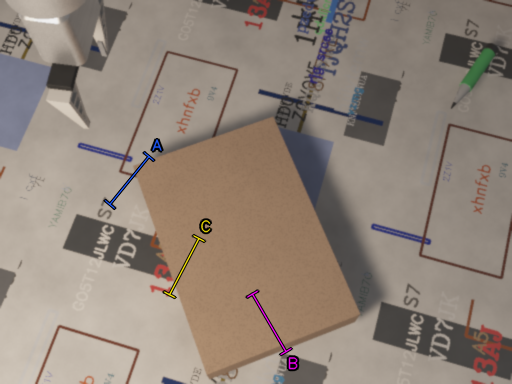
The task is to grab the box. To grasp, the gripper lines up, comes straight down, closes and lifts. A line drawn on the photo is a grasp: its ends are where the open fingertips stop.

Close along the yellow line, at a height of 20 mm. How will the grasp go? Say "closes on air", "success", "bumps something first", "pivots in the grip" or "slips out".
bumps something first
